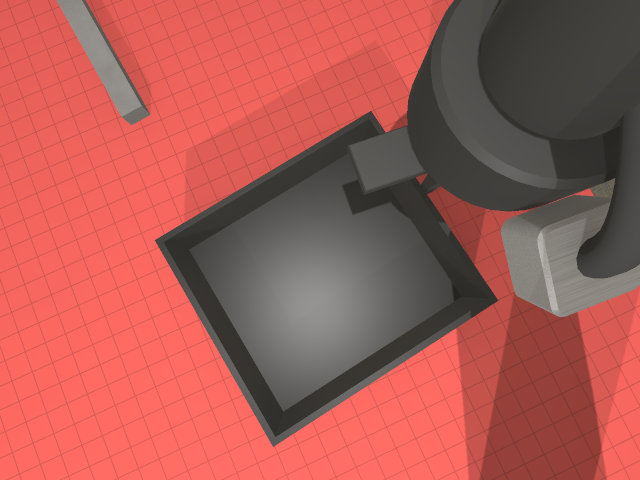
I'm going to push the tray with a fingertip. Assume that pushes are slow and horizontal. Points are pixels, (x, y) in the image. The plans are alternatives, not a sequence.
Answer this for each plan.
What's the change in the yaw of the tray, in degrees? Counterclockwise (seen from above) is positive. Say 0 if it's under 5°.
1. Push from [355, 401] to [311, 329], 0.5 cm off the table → -14
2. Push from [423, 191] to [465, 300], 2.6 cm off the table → -8
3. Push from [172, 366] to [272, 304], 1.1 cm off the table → 0
